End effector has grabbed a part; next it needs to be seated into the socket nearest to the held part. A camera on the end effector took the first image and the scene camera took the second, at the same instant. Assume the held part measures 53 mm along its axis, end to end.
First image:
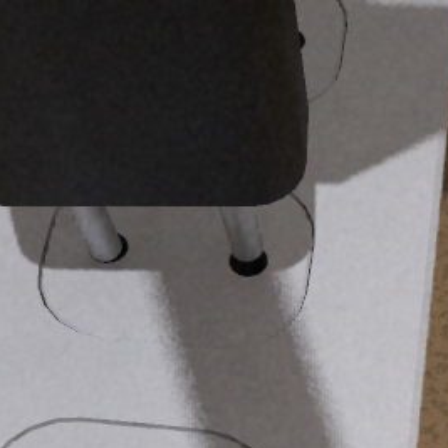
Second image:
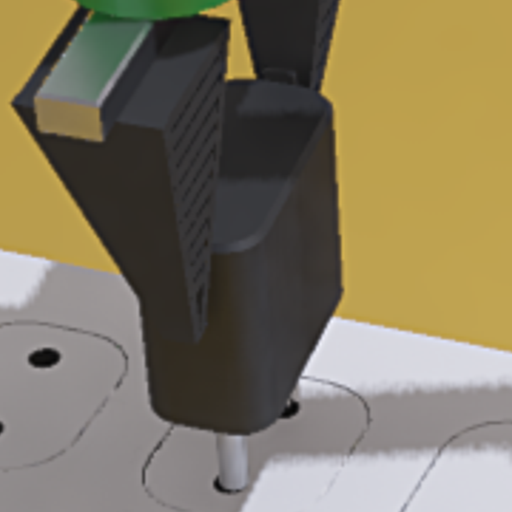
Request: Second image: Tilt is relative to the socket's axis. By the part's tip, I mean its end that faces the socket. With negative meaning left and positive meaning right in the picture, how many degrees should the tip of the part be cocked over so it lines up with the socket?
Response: 2°
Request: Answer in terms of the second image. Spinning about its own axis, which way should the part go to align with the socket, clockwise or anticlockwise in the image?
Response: It should go clockwise.
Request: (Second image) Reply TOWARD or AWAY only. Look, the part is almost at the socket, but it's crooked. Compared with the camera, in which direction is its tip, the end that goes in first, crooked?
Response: AWAY
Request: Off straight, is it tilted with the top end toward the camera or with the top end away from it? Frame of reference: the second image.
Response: Top toward
